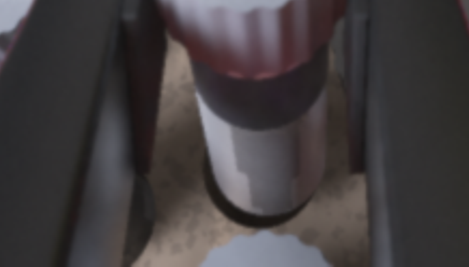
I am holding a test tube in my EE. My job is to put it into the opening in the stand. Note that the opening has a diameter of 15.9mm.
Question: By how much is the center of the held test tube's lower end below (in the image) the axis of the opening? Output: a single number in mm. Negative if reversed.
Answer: 0
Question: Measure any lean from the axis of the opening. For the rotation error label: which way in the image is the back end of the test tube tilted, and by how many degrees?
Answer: Right, 6.5°
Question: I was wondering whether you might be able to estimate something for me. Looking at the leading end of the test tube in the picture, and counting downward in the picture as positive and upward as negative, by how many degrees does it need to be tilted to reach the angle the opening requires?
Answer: -6.9°
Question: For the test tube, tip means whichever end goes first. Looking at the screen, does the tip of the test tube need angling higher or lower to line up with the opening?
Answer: Higher
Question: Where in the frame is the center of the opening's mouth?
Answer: [261, 165]
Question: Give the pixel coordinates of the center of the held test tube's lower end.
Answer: [269, 158]
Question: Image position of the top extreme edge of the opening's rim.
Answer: [262, 104]
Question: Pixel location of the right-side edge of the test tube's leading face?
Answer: [319, 159]
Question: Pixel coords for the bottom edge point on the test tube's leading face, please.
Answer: [268, 211]
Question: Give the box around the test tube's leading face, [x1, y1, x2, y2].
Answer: [218, 109, 319, 210]
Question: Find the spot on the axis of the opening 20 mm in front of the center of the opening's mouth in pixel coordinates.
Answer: [236, 134]
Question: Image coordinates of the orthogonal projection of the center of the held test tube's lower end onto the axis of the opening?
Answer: [255, 157]
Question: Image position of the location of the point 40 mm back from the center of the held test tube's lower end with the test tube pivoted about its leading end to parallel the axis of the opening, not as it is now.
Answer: [211, 83]
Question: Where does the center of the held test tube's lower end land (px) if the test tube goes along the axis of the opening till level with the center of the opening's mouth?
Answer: [275, 166]
